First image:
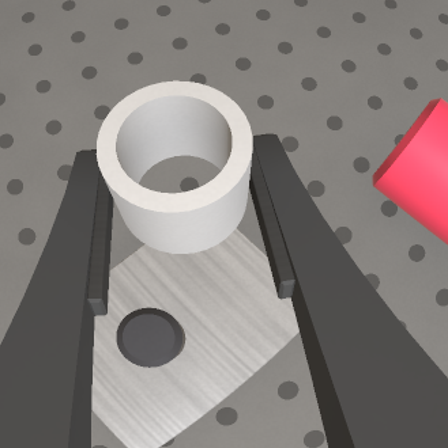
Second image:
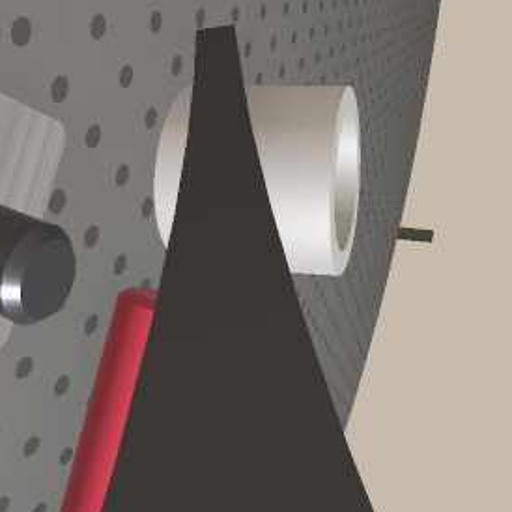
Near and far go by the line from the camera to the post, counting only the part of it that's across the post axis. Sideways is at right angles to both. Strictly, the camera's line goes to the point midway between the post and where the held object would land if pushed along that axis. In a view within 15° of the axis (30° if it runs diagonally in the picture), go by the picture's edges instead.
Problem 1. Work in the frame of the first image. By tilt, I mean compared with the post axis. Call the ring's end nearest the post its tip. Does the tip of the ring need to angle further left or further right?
Further left
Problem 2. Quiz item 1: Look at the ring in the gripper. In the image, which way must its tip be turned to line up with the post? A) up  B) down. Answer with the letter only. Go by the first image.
A
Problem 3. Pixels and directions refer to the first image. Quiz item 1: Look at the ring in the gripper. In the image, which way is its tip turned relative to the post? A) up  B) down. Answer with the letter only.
B
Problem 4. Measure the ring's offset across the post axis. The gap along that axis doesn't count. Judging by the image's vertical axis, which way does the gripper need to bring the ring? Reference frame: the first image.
Down
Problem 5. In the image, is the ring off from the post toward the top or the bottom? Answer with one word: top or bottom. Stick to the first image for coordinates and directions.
top
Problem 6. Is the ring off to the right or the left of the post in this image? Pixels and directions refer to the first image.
The right
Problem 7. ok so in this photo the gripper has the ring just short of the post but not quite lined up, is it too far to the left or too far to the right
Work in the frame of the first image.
too far to the right
